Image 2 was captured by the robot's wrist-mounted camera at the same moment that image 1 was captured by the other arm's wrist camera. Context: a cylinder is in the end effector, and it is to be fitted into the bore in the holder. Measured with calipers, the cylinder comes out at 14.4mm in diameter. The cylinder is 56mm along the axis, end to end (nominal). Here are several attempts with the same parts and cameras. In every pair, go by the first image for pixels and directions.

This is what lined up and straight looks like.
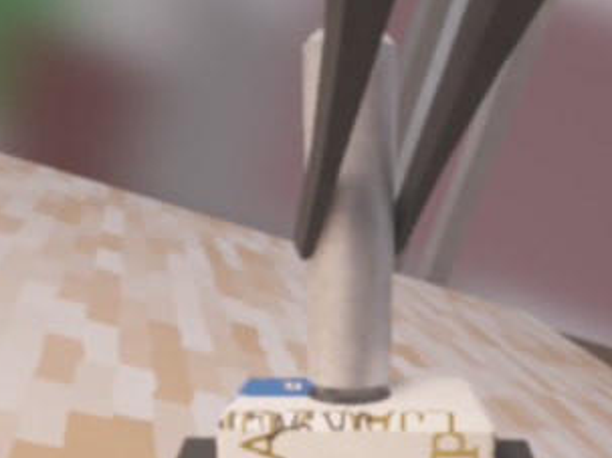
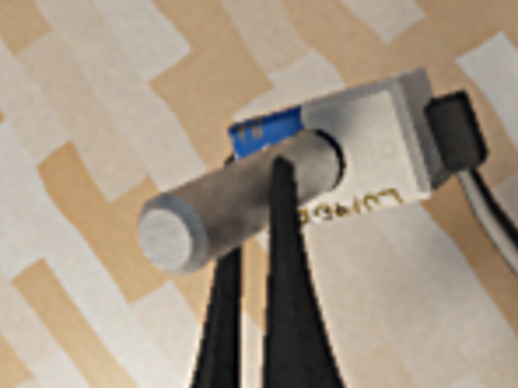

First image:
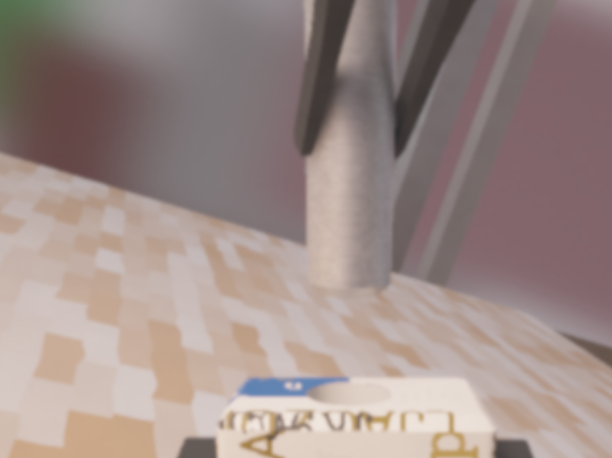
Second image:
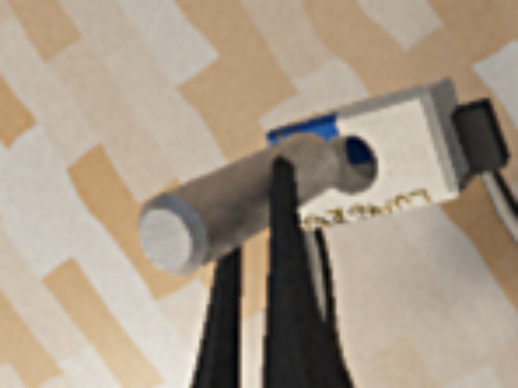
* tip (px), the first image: [349, 293]
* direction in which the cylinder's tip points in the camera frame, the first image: [-0.01, 0.95, 0.31]
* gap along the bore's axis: 17 mm

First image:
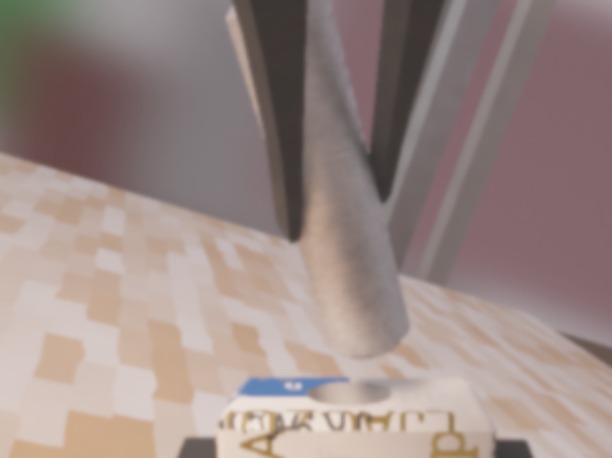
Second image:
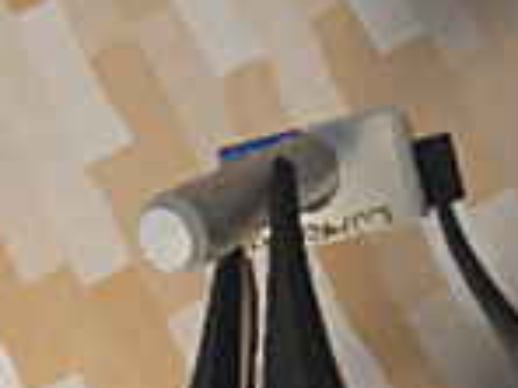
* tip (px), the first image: [372, 344]
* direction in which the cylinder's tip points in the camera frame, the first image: [0.24, 0.81, 0.53]
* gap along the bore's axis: 8 mm

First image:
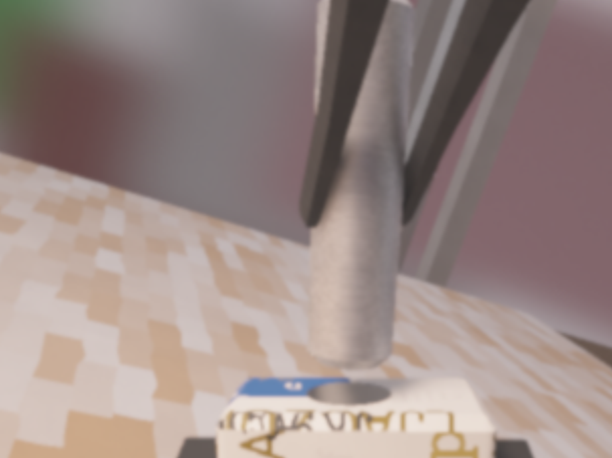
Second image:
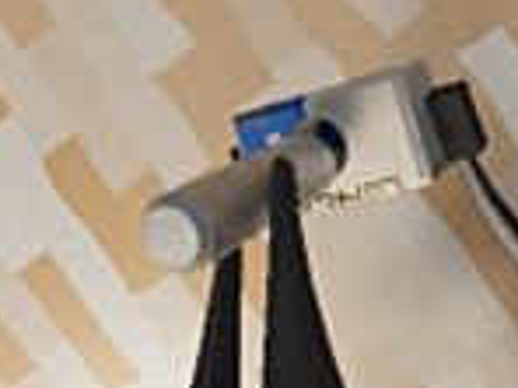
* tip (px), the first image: [349, 362]
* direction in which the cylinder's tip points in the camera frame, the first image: [-0.06, 0.95, 0.30]
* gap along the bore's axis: 6 mm

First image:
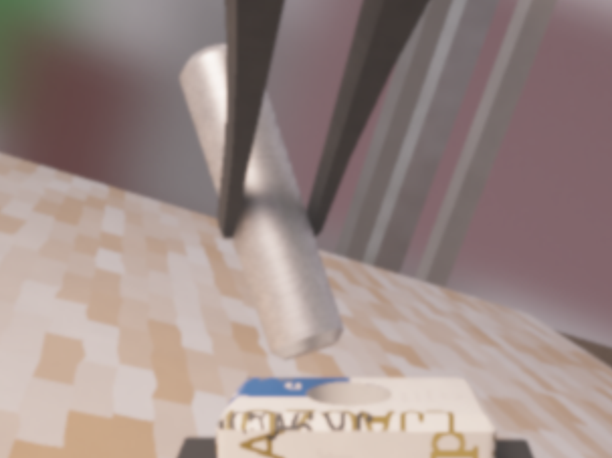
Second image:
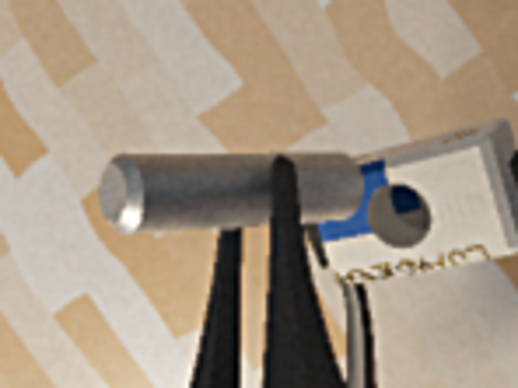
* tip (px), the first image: [310, 351]
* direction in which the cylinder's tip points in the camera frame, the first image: [0.31, 0.95, 0.03]
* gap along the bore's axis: 5 mm
